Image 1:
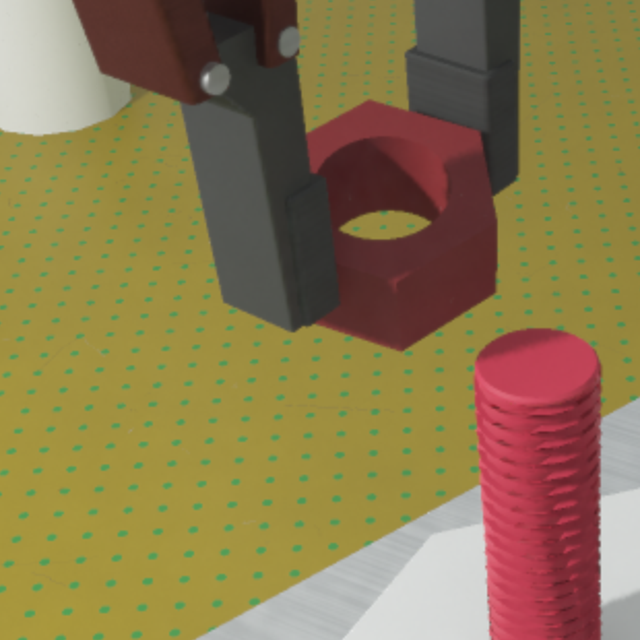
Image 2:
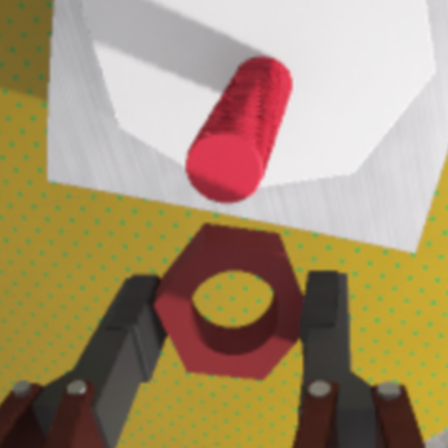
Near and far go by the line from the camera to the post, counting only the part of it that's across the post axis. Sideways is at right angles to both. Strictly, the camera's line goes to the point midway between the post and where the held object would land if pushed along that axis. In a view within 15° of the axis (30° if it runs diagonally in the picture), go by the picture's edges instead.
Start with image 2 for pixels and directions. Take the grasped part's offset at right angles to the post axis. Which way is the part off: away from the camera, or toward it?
away
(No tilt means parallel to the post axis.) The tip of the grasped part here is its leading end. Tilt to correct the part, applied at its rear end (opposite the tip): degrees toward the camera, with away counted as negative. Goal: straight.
-17°
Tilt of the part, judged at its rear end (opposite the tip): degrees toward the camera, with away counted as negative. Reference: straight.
17°
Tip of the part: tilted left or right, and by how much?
Left by 6°
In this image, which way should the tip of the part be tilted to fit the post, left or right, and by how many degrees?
Right, 6 degrees
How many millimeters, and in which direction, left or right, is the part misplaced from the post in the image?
14.4 mm, right
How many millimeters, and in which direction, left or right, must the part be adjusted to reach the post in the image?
14.4 mm, left
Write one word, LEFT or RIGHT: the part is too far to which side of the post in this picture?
RIGHT
